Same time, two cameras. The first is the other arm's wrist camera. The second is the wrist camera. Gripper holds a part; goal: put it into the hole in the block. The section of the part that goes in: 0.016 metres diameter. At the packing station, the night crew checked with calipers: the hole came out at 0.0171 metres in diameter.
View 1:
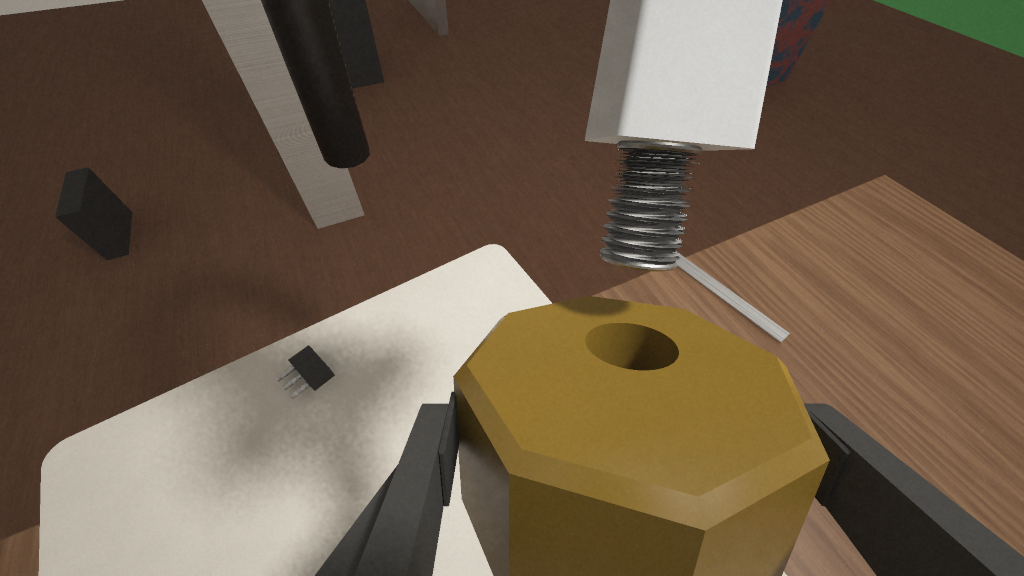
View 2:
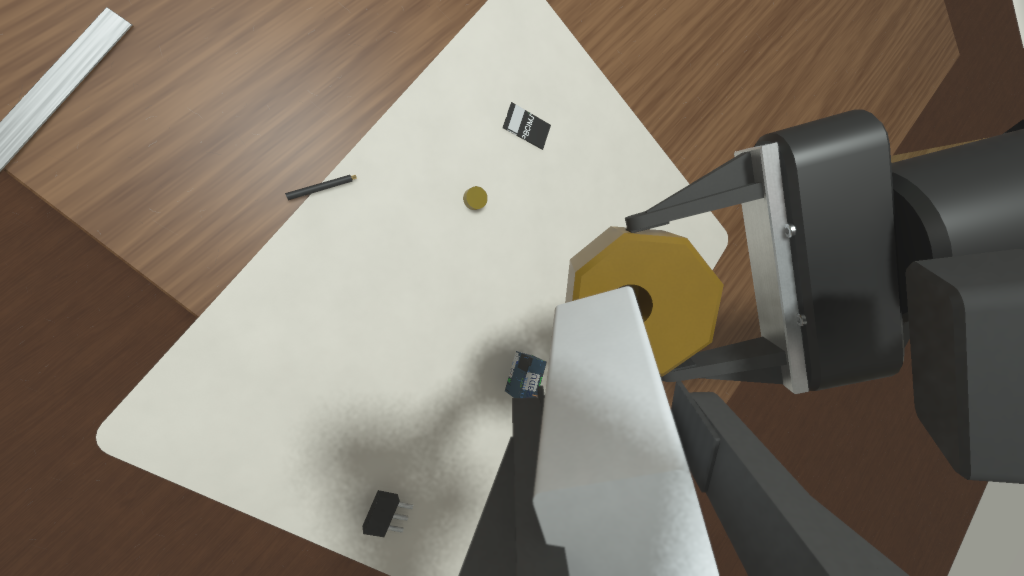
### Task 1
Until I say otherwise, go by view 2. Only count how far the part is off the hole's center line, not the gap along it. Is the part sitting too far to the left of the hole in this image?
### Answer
Yes

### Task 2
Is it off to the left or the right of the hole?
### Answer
left

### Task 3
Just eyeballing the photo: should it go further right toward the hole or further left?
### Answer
It should go further right.

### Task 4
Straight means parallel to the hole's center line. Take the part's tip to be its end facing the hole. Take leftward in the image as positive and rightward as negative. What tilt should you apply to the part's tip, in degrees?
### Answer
7°

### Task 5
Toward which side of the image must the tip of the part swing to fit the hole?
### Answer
Left

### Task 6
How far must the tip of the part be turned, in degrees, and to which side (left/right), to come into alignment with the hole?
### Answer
7 degrees, left

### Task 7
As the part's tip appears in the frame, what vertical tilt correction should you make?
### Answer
Tip tilted up
